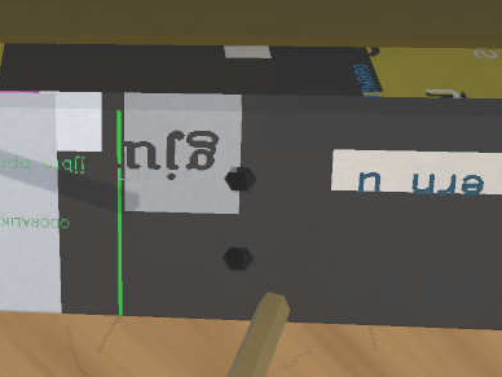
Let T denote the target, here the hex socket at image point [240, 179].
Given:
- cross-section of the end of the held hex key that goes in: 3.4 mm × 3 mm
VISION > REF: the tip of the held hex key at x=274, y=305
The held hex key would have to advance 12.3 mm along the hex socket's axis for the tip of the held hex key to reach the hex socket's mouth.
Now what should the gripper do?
Swing the held hex key's back end 14.6° to the right and 15.0° further from the camera, pivoting on its tip. Move the held hex key 2 mm to the left and 8 mm nearer to the camera. Then guide it straight in.
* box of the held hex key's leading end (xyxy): [260, 291, 289, 319]
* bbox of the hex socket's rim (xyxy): [225, 167, 255, 191]
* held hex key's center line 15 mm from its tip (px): x=247, y=372
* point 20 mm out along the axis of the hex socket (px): x=257, y=290
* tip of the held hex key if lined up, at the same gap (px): x=250, y=244
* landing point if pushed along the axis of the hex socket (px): x=262, y=237
